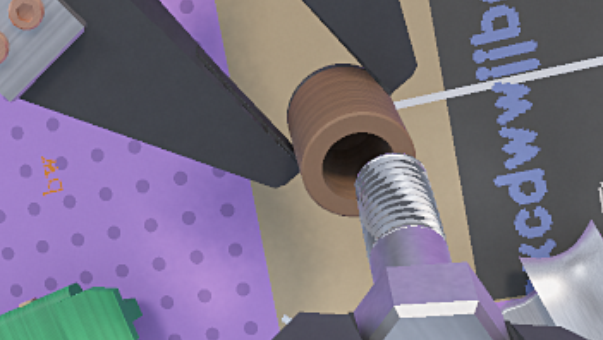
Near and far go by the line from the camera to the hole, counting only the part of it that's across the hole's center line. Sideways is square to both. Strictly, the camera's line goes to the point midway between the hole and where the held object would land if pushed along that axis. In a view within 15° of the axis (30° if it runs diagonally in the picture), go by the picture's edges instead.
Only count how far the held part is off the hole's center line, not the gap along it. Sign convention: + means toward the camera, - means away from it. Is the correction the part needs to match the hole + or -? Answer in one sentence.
The correction is -.

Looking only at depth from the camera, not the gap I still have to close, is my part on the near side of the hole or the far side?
It's on the near side.

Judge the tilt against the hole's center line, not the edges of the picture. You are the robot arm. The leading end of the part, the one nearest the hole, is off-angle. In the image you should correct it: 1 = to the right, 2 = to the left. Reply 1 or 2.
2

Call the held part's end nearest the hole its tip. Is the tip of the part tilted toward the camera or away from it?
toward

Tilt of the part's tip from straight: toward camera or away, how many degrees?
Toward, 8°

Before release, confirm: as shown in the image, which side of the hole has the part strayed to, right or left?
Right
